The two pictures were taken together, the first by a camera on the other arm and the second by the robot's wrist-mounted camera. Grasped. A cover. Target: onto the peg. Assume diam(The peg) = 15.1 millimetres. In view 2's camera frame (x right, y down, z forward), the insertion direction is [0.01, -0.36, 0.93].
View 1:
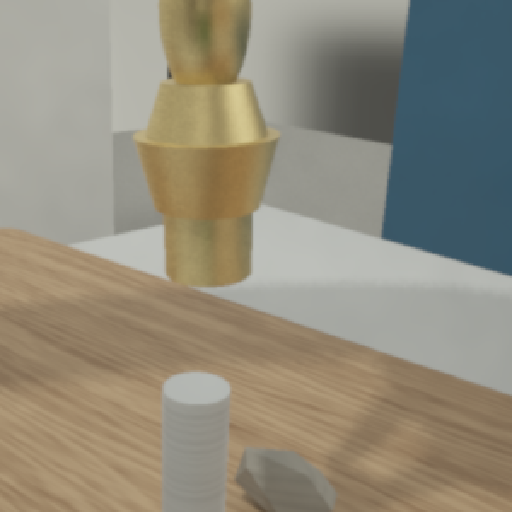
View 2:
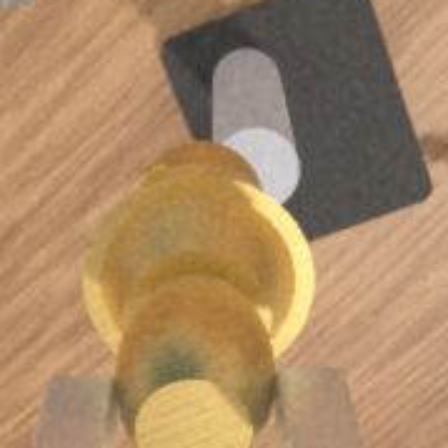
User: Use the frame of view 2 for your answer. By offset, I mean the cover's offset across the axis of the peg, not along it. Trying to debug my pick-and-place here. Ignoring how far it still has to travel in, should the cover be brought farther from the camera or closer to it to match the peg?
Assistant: Farther

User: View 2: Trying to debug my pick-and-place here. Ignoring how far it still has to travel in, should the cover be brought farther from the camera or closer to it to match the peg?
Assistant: Farther

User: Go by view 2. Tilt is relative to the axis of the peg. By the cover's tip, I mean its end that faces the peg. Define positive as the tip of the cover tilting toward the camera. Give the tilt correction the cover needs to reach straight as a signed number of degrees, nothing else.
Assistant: -2.4
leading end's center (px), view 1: (208, 272)
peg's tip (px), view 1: (196, 387)
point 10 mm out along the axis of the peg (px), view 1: (197, 347)
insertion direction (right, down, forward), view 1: [-0.03, 0.92, 0.38]
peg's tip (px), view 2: (255, 170)
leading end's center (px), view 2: (200, 200)
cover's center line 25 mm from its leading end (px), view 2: (198, 266)
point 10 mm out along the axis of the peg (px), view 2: (257, 188)
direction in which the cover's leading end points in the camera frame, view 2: [0.01, -0.39, 0.92]
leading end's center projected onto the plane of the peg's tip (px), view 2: (202, 155)
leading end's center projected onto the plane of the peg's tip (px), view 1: (205, 368)

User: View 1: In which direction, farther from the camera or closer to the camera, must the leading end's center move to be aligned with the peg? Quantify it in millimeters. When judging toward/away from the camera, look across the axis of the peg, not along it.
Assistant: 9 mm closer
